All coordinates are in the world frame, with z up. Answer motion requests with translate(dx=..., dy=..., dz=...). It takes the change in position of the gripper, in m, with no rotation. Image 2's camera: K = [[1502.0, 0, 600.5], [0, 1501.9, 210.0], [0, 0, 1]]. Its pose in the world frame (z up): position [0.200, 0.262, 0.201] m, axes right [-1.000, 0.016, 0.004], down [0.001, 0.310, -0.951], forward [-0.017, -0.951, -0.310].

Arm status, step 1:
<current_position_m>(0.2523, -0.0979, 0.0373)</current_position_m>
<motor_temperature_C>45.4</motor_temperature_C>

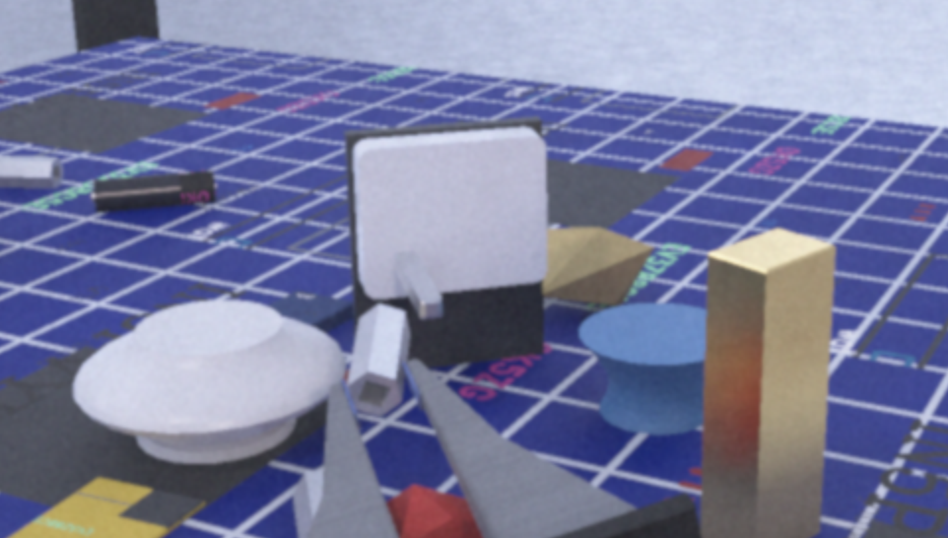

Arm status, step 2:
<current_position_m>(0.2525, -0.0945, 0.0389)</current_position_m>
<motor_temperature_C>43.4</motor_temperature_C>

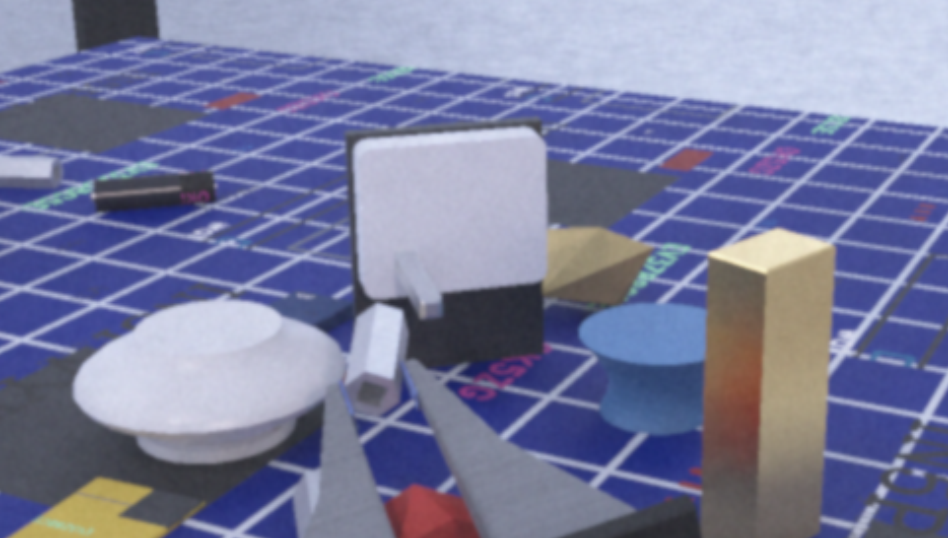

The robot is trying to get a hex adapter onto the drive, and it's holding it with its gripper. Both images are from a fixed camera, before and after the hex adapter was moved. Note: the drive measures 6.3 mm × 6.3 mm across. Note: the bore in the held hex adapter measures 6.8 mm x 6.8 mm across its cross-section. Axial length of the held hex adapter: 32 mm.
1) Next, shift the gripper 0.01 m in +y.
translate(dx=0.0000, dy=0.0100, dz=0.0000)

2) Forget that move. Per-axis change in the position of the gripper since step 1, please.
(0.0002, 0.0034, 0.0016)

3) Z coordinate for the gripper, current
0.0389 m
